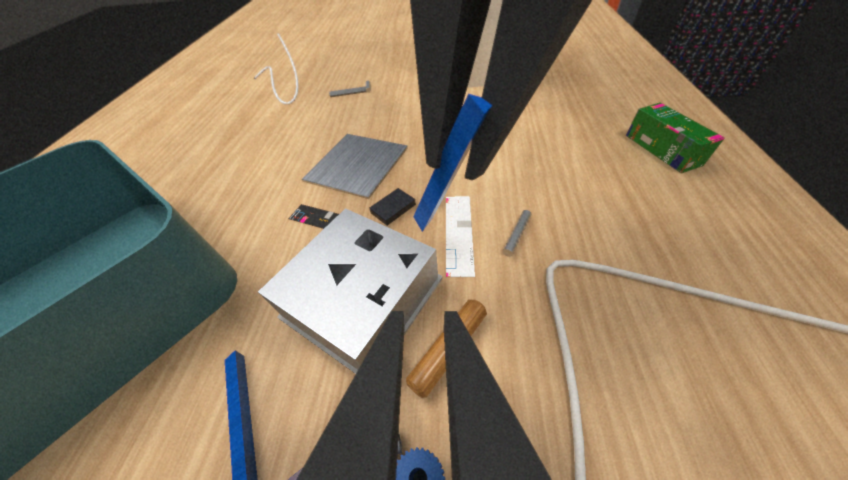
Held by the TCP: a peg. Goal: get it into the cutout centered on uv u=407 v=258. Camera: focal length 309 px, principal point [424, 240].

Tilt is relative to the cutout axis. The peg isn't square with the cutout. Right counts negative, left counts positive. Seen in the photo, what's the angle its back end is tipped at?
-20°
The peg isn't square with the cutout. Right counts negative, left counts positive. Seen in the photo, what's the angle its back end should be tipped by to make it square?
20°
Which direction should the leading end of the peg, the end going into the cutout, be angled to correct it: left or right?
right
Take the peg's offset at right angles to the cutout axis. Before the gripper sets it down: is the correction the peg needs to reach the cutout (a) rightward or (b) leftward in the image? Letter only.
b
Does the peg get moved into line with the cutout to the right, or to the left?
left
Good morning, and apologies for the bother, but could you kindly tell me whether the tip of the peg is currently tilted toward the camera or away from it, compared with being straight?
Away
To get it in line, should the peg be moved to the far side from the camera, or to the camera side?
To the camera side, 1.9 mm.
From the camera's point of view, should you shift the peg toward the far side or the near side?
The near side
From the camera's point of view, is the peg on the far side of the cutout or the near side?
The far side
